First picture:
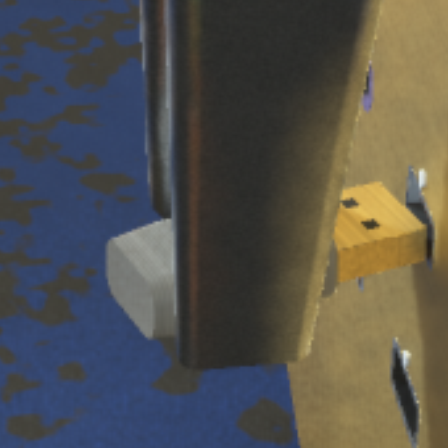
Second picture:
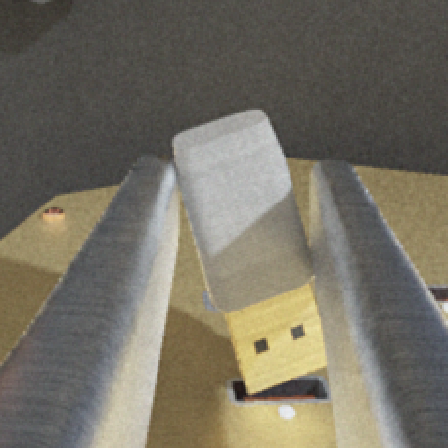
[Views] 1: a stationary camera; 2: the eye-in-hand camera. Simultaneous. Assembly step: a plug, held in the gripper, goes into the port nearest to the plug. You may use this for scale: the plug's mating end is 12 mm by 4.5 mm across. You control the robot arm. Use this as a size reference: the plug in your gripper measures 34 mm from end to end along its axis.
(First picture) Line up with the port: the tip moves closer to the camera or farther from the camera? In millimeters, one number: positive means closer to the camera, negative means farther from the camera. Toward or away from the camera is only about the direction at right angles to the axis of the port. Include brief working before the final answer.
The first picture: tip at [402, 220], port at [420, 217]
The second picture: tip at [286, 371], port at [278, 390]
Let g be the gap along the axis, d the offset away from the first picture's camera, and s the offset downward in the first picture
s ≈ 0.2 mm
In the first picture it looks 2.2 mm out along the axis: 0.97 g + 0.23 d = 2.2
In the second picture it looks 1.1 mm across the axis (right is positive): 0.7 d - 0.72 s = 1.1
Solving: g = 1.8 mm, d = 1.8 mm
So: 1.8
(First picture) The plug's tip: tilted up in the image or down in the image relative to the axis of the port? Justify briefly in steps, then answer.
Tip at [402, 220]
30 mm back along its center line: [165, 279]
If it were straight, that would be at [145, 237]
The difference has a component of 42.7 px down in the image
At about 8.99 px/mm, that's 42.7 / 8.99 = 4.7 mm
Its back end leans asin(4.7 / 30) = 9° that way, so its tip points up in the image
So: Up
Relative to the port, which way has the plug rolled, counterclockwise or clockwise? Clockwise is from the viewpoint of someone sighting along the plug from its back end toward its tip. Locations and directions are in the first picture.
Counterclockwise
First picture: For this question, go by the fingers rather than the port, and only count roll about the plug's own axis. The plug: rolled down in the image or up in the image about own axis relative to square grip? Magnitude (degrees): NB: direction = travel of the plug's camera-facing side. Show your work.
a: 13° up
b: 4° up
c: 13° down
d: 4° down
Across its tip, its midline runs from [401, 236] to [403, 203]
Square in the fingers, that would run from [399, 234] to [405, 205]
So it's rolled about 13° up in the image
So: a
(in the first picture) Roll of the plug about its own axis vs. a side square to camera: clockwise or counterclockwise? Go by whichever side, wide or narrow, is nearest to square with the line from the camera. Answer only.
Clockwise
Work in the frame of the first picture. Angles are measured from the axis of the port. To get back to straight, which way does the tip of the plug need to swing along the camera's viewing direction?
Toward the camera
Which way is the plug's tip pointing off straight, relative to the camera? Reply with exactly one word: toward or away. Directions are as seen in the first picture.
away
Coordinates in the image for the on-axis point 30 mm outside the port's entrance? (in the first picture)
[162, 234]
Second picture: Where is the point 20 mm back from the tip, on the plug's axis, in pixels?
[247, 229]
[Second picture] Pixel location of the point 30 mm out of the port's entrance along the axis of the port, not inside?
[281, 164]
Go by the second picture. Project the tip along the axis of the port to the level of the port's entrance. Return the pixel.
[286, 384]
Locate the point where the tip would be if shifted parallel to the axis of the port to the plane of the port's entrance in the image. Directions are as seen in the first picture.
[417, 219]
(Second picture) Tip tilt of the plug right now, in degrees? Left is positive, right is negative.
-16°
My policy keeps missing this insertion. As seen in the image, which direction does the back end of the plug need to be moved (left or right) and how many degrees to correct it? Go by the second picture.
Right, 16 degrees
